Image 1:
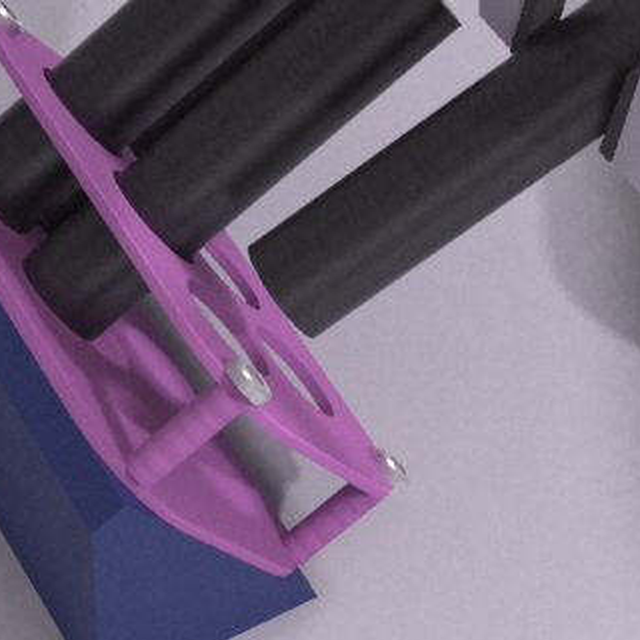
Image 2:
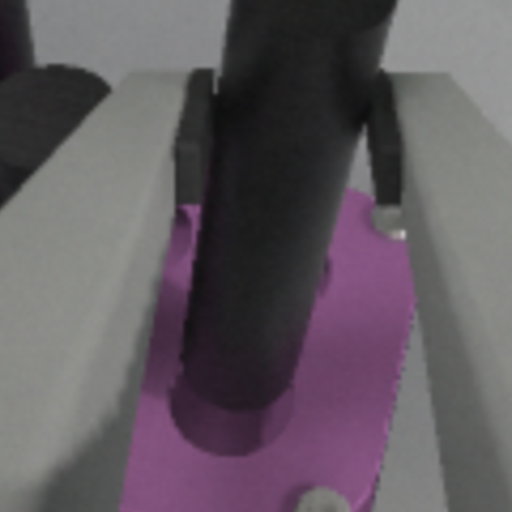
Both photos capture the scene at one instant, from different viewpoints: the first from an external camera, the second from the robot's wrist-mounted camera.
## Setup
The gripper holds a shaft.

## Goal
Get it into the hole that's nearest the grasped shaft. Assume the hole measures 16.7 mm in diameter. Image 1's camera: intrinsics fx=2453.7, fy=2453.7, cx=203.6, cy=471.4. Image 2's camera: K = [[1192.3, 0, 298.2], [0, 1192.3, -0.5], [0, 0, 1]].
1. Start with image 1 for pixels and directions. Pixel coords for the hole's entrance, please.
[228, 327]
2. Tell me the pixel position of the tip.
[281, 292]
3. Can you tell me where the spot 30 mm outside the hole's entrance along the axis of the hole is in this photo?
[402, 180]
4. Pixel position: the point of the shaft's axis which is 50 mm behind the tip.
[597, 66]
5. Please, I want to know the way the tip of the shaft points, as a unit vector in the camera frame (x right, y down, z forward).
[-0.79, 0.55, 0.26]
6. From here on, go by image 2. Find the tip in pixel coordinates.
[239, 356]
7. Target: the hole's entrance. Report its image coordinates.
[231, 396]
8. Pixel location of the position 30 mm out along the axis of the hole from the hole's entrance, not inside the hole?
[235, 261]
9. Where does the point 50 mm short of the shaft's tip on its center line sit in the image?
[293, 95]
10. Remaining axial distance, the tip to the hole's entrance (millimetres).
8.4 mm
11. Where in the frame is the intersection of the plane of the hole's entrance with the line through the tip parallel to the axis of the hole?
[237, 390]
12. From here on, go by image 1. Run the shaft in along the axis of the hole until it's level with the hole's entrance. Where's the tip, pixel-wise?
[233, 332]
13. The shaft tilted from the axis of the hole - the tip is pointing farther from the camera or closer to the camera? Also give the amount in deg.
farther, 2°
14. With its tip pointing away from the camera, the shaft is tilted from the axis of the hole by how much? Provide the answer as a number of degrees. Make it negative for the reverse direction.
2
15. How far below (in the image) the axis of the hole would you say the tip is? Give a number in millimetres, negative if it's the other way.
1.0
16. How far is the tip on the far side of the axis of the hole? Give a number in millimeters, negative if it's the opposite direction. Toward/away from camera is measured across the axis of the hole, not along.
0.6
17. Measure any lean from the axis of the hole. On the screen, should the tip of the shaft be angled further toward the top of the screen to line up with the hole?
No
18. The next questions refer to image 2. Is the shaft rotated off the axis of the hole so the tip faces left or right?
left
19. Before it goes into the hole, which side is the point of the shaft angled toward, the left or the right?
It's angled toward the left.
